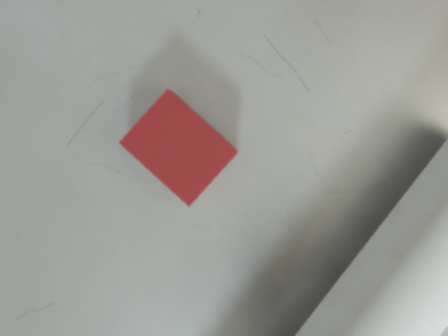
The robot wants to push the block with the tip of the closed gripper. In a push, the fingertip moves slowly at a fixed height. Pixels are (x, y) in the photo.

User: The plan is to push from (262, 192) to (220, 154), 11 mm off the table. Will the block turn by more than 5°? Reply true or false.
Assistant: true
